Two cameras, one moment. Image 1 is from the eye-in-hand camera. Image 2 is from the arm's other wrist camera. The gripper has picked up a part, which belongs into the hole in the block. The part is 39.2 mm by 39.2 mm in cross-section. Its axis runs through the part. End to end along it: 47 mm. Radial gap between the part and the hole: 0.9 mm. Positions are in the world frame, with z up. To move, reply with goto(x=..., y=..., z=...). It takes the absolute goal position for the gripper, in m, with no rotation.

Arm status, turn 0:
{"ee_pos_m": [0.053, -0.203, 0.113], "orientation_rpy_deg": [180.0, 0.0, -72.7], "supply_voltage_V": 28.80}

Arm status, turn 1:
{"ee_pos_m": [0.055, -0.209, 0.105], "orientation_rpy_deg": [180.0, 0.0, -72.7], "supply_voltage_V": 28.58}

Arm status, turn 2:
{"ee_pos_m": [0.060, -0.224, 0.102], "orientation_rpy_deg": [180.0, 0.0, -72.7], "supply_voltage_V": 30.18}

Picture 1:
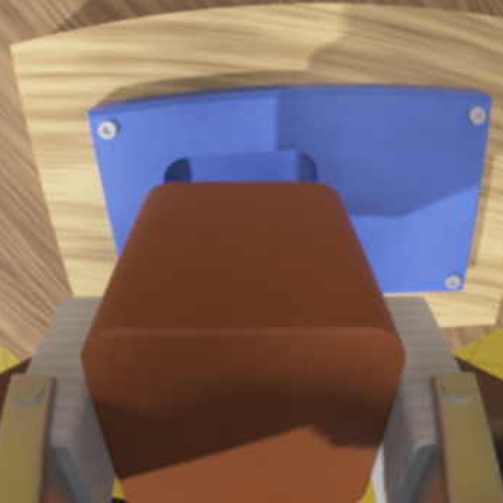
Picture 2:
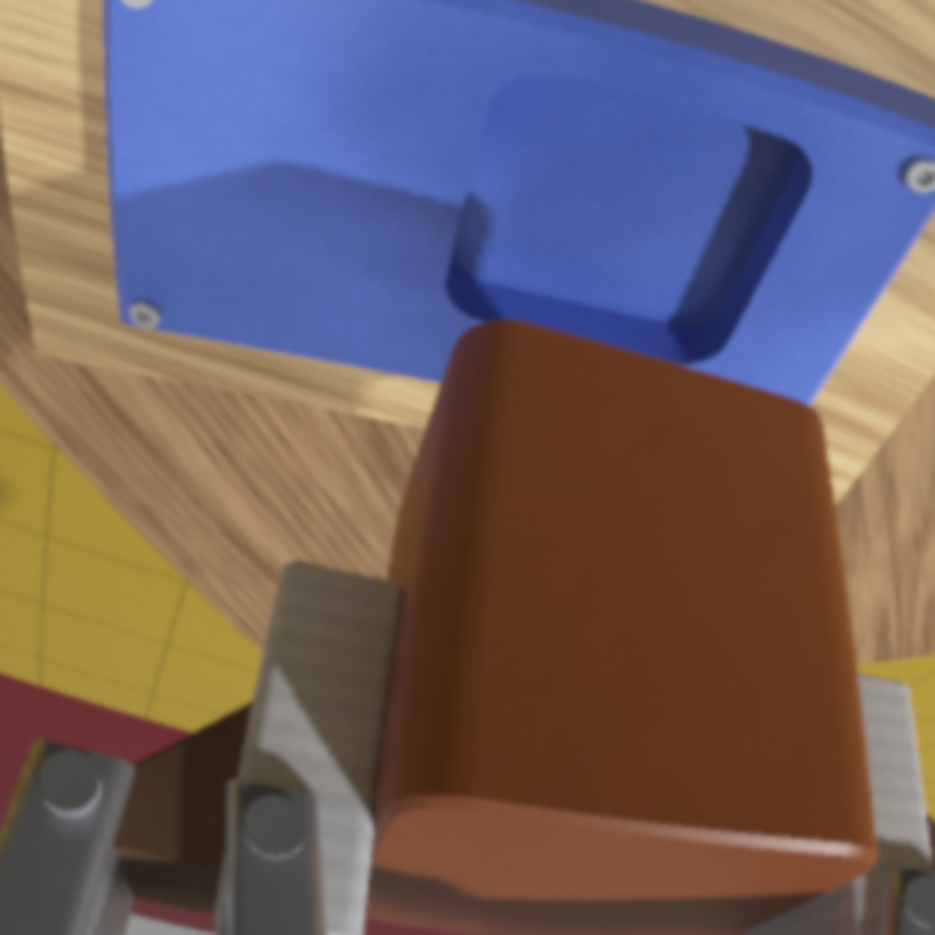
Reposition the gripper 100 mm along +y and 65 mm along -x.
goto(x=-0.005, y=-0.124, z=0.102)

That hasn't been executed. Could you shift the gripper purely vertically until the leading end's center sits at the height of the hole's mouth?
goto(x=0.060, y=-0.224, z=0.067)

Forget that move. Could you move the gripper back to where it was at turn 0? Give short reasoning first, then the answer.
Now at [0.060, -0.224, 0.102]
Move by [-0.007, 0.021, 0.011]
x: 0.060 - 0.007 = 0.053
y: -0.224 + 0.021 = -0.203
z: 0.102 + 0.011 = 0.113
Answer: goto(x=0.053, y=-0.203, z=0.113)
